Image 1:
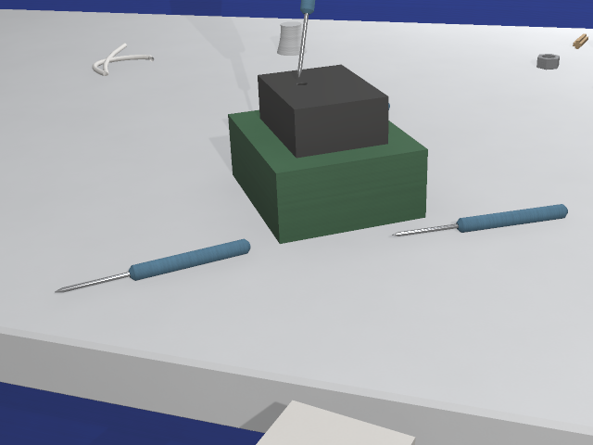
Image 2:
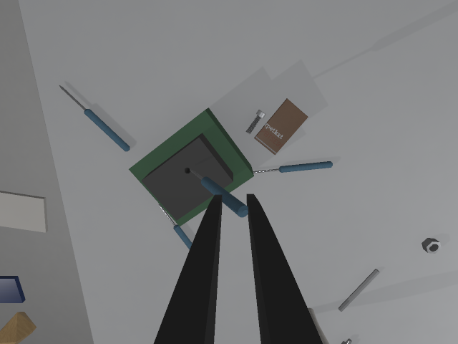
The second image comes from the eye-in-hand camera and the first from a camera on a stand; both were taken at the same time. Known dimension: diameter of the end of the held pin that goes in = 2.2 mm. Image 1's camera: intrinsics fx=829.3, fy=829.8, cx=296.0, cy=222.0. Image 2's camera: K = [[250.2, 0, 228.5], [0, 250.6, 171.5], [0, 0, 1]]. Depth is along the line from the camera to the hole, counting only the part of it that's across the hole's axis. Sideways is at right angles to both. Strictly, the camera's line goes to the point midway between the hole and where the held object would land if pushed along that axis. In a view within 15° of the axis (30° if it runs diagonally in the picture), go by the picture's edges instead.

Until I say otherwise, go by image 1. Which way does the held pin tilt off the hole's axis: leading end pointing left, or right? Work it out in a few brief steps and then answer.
Leading end at (298, 77)
30 mm back along its center line: (305, 20)
If it were straight, that would be at (296, 20)
The difference has a component of 9.1 px right
At about 1.93 px/mm, that's 9.1 / 1.93 = 4.7 mm
Its tail end leans asin(4.7 / 30) = 9° that way, so its leading end points left
Answer: Left
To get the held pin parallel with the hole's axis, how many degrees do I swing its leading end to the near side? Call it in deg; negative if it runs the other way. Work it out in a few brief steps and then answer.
If it were straight, the held pin would be seen about 74° from end-on
It's seen about 101° from end-on
Its tail end leans 101 - 74 = 27° to the far side, so its leading end points to the near side
Answer: -27
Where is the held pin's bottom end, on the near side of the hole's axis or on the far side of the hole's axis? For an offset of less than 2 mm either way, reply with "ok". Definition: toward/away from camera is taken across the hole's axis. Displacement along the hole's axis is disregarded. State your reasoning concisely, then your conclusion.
Image 1: leading end at (298, 77), hole at (302, 83)
Image 2: leading end at (189, 168), hole at (187, 170)
Let g be the gap along the axis, d the offset away from image 1's camera, and s the offset to the right in image 1
s ≈ -1.5 mm
In image 1 it looks 3.4 mm out along the axis: 0.96 g + 0.28 d = 3.4
In image 2 it looks -2.4 mm out along the axis: 0.34 g - 0.71 d + 0.61 s = -2.4
Solving: g = 2.6 mm, d = 3.3 mm
Answer: Far side
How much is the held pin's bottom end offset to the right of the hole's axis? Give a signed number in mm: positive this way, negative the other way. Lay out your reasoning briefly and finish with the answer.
Leading end at (298, 77), hole at (302, 83)
Gap along the axis ≈ 2.6 mm
Pushed straight in, it lands at (299, 82)
Its miss has a component of 2.9 px left
Scale that way ≈ 1.9 px/mm
Offset = 2.9 / 1.9 = 1.5 mm
Answer: -1.5
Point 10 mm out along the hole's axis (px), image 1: (301, 65)
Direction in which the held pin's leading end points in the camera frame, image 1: [-0.12, 0.99, -0.02]
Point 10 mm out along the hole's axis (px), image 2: (185, 174)
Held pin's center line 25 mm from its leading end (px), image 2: (200, 177)
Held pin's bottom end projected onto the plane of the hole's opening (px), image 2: (190, 167)
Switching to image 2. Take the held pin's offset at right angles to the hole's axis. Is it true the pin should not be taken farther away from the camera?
No
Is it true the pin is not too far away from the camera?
Yes
